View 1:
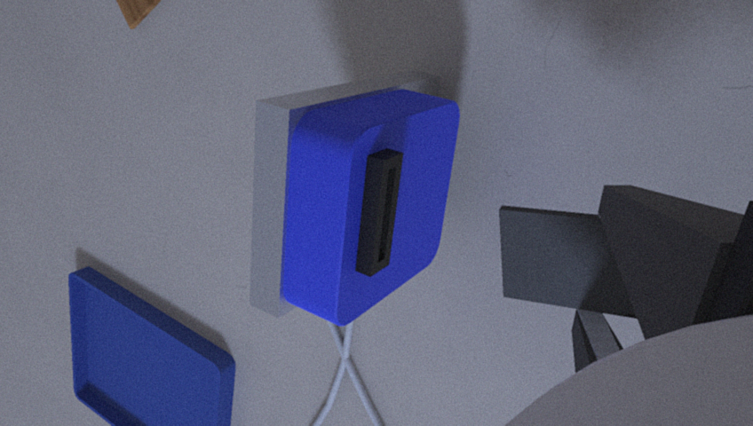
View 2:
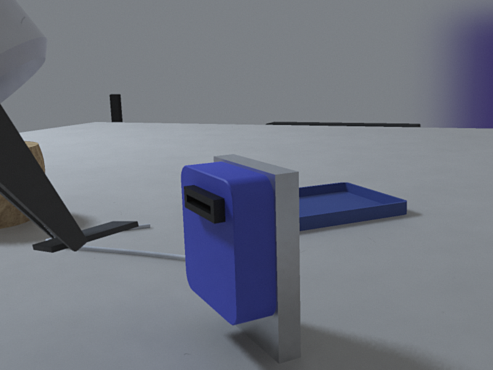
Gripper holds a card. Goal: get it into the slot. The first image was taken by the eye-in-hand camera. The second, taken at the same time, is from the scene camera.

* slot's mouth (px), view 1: [386, 215]
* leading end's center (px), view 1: [502, 252]
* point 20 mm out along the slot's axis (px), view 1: [458, 240]
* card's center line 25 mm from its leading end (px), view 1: [615, 267]
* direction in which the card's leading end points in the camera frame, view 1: [-0.89, -0.10, 0.45]
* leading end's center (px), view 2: [125, 223]
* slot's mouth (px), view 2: [198, 203]
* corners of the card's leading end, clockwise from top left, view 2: [112, 221], [137, 220], [139, 226], [114, 226]
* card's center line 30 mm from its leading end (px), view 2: [47, 247]
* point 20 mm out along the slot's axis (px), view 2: [149, 210]
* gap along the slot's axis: 2.96 cm
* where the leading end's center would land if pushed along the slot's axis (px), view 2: [197, 212]
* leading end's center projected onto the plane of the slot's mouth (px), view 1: [394, 215]
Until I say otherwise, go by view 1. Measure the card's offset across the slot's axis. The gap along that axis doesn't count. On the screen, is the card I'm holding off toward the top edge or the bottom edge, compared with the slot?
top
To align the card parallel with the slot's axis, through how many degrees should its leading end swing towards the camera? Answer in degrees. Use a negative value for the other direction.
0
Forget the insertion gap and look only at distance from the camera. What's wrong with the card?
Too far from the camera.
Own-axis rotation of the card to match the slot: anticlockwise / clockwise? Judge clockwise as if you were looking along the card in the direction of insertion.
clockwise
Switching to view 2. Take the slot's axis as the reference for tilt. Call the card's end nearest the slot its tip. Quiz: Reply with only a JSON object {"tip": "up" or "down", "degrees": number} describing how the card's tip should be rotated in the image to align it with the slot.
{"tip": "down", "degrees": 8}
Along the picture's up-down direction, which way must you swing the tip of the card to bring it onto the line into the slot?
Downward
